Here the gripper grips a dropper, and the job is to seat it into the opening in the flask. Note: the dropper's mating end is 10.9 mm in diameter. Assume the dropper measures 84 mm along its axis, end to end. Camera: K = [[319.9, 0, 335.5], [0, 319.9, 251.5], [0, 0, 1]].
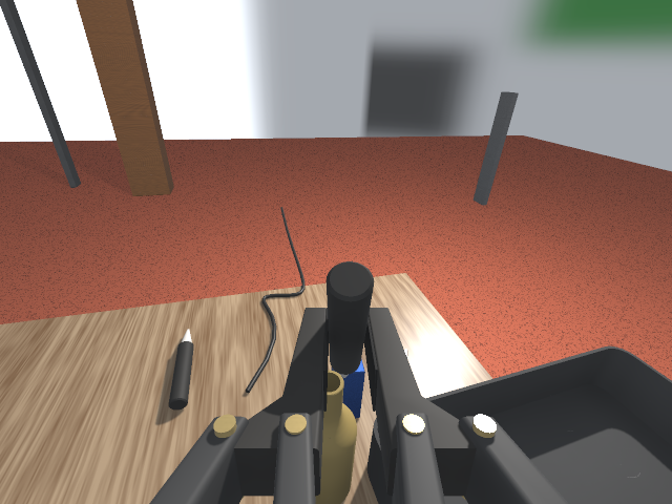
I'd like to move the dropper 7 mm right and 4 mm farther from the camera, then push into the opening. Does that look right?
No. That move goes the wrong way. Tilt the dropper's top 21.8° farther from the camera, pivoting on its tip. Move the dropper 7 mm left and 4 mm farther from the camera. Then slide it straight in.
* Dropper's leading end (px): [344, 375]
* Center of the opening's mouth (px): [328, 382]
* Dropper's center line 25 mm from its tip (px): [345, 356]
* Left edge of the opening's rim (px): [317, 381]
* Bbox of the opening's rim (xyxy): [317, 372, 340, 392]
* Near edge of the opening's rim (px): [328, 392]
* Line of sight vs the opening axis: 38.2°
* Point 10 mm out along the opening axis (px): [329, 368]
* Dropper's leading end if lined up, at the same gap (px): [329, 368]
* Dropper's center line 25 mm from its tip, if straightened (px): [346, 337]
